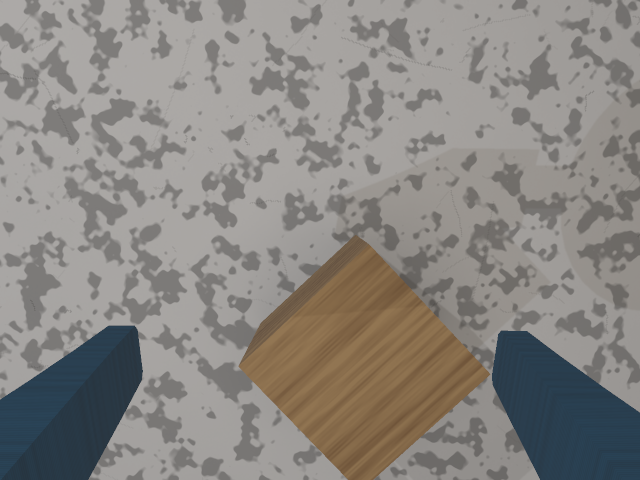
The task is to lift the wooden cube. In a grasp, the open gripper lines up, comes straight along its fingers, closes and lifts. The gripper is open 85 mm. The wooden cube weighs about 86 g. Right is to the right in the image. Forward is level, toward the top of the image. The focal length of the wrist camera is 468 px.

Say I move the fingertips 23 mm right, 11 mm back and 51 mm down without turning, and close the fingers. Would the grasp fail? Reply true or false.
true

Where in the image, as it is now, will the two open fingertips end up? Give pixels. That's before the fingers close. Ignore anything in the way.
[263, 337] and [506, 341]
